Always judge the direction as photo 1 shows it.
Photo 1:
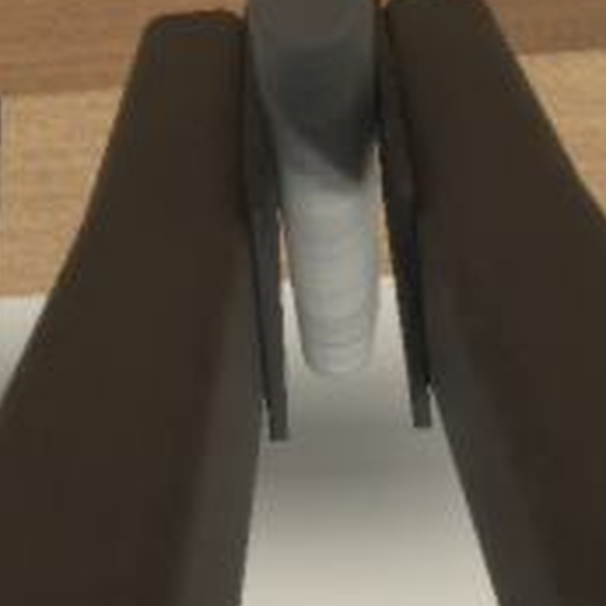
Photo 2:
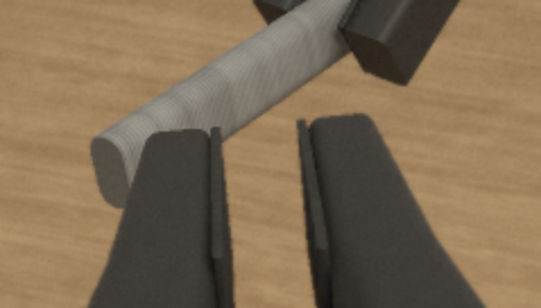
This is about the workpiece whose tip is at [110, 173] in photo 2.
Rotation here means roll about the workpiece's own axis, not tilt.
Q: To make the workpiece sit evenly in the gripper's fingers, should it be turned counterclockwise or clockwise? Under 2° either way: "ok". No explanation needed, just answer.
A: counterclockwise

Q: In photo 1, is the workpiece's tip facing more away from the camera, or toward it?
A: away

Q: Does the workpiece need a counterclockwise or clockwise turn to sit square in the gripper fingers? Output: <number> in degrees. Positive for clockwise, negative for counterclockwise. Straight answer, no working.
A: -14

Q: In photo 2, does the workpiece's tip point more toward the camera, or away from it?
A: toward
